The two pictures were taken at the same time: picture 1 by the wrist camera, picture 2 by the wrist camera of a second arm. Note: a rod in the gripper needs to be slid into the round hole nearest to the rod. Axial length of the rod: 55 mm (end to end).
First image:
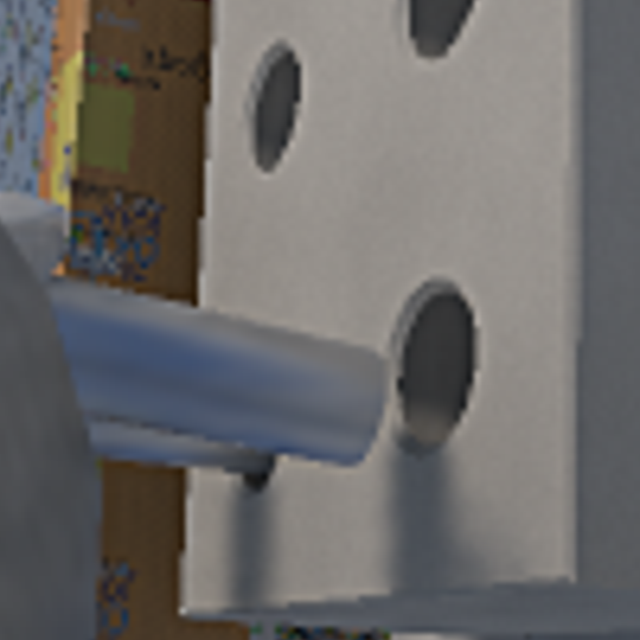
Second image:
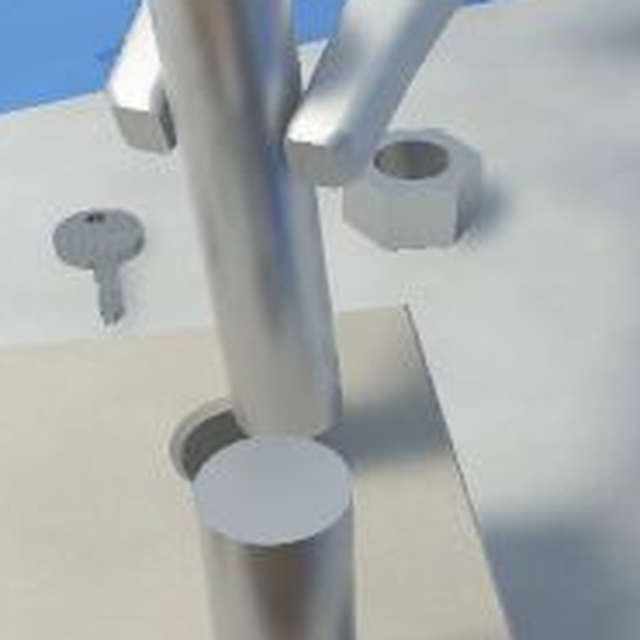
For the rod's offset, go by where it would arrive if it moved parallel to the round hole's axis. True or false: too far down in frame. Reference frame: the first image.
True

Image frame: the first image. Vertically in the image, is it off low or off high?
Low

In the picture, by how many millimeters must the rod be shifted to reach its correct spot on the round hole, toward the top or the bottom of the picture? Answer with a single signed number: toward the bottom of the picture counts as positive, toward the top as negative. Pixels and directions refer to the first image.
-5.2 mm

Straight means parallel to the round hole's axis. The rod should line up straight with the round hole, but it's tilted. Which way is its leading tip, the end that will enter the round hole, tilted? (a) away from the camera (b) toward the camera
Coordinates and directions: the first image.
b

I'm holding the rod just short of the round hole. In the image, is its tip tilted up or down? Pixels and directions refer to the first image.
Down

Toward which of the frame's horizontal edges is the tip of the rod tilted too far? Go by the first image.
Toward the bottom edge

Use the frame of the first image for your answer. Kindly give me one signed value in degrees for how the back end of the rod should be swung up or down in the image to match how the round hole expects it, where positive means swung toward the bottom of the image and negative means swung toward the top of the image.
+4°
